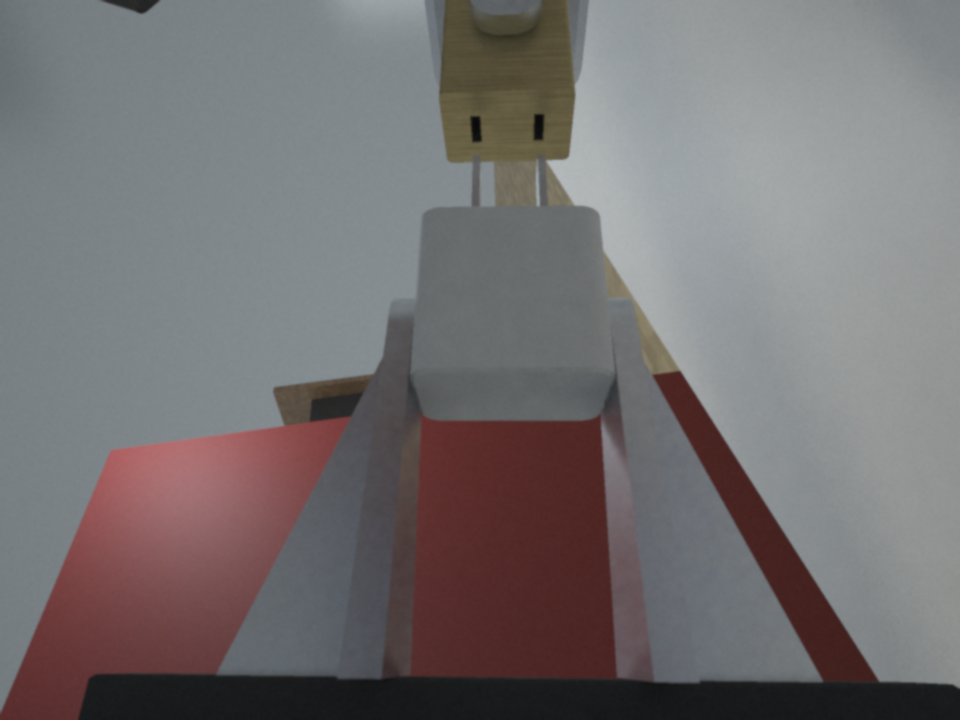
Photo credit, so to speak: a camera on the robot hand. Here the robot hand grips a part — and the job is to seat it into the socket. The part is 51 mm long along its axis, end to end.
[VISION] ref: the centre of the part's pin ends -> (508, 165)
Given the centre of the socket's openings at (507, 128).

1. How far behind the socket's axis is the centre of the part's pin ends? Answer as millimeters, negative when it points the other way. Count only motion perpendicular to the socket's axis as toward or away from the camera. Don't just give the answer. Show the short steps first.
Tip at (508, 165), socket at (507, 128)
Gap along the axis ≈ 7.8 mm
Pushed straight in, it lands at (508, 136)
Its miss has a component of 8.4 px away from the viewer
Scale that way ≈ 3.77 px/mm
Offset = 8.4 / 3.77 = 2.2 mm
Answer: 2.2

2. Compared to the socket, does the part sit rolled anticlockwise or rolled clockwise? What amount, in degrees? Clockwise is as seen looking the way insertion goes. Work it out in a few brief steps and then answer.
Across its tip, its midline runs from (473, 165) to (544, 164)
Matched to the socket, that would run from (473, 166) to (544, 164)
So it's rolled about 1° clockwise
Answer: Clockwise, 1 degree

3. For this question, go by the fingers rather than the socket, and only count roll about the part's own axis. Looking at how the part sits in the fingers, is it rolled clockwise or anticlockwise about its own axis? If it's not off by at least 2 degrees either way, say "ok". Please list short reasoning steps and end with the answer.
Across its tip, its midline runs from (473, 165) to (544, 164)
Square in the fingers, that would run from (473, 165) to (544, 164)
So it's rolled about 0°
Answer: ok

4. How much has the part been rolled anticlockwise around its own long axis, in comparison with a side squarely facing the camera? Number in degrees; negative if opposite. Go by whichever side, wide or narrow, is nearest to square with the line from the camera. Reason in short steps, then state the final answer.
Across its tip, its midline runs from (473, 165) to (544, 164)
Square to the camera, that would run from (473, 166) to (544, 164)
So it's rolled about 1° clockwise
Answer: -1
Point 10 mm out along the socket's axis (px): (507, 165)
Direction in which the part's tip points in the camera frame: [0.01, -0.89, 0.45]
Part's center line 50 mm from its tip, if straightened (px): (511, 395)
